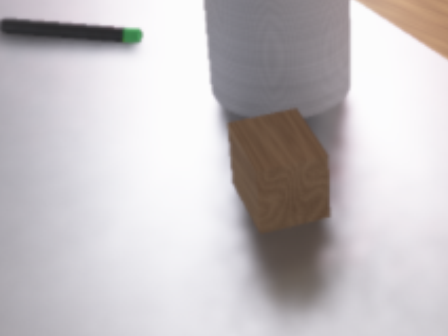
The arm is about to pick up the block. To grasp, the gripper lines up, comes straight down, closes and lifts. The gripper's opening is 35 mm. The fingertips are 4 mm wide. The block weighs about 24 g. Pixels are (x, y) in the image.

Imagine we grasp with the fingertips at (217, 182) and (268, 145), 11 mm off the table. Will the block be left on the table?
Yes
